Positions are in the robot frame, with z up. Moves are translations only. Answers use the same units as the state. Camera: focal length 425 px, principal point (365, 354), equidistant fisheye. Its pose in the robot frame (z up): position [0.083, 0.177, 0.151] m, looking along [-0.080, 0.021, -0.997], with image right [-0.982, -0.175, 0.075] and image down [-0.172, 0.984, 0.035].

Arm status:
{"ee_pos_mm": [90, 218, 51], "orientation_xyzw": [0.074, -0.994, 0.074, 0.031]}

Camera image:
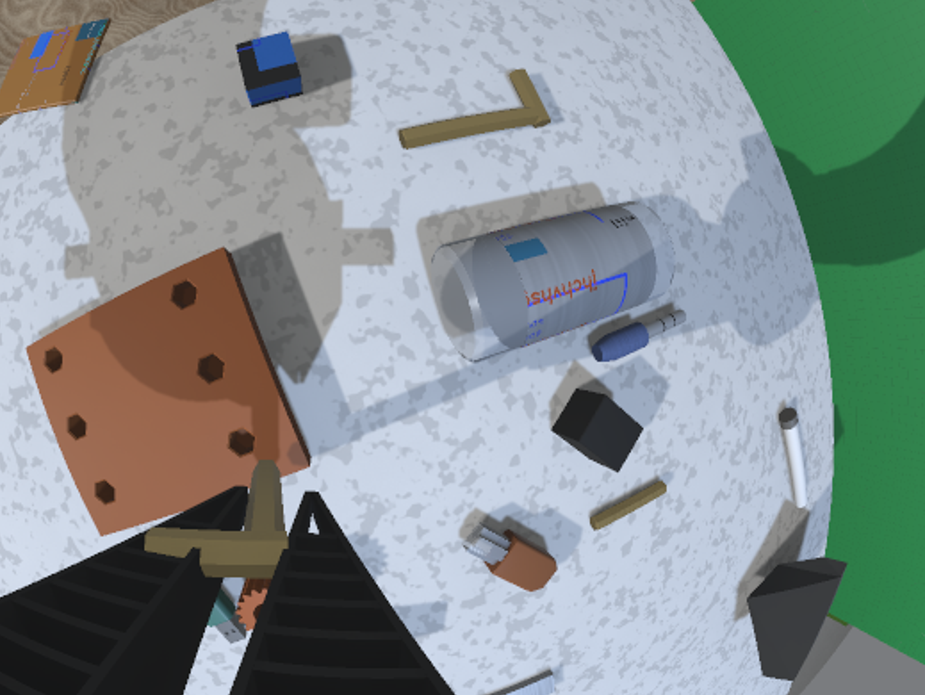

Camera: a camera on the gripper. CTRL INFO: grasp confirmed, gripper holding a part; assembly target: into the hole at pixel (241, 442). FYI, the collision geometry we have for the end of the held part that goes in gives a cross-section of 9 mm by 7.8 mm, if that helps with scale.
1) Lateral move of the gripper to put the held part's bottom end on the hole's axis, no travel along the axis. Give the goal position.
[100, 212, 51]

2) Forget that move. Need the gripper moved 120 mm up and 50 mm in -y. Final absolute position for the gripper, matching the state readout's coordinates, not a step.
[90, 168, 171]
